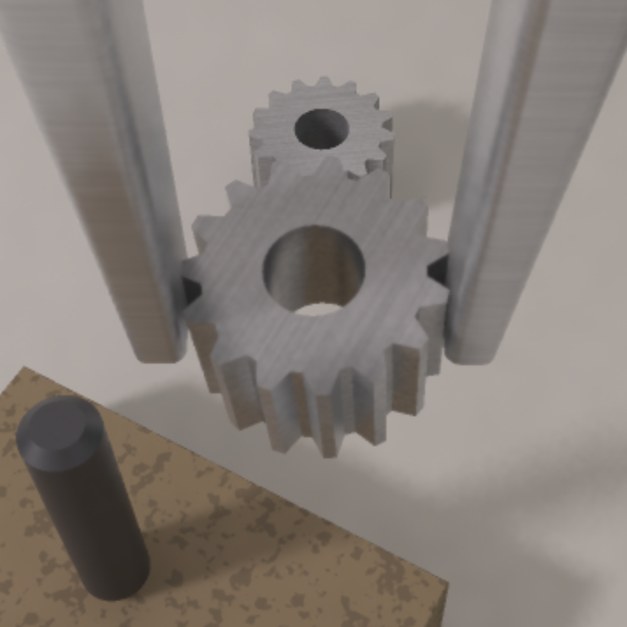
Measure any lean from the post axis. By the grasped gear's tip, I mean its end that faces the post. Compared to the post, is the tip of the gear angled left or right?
Right.
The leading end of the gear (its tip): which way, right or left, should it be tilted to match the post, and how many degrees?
Left, 3°
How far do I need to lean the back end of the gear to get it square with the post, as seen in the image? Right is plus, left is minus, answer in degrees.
3°
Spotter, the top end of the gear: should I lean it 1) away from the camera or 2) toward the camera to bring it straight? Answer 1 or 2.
1
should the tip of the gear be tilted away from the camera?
no
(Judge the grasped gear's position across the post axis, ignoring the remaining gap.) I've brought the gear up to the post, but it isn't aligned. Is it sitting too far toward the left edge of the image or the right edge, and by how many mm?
The right edge, 34.9 mm
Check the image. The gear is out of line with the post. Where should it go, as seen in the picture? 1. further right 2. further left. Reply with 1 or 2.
2
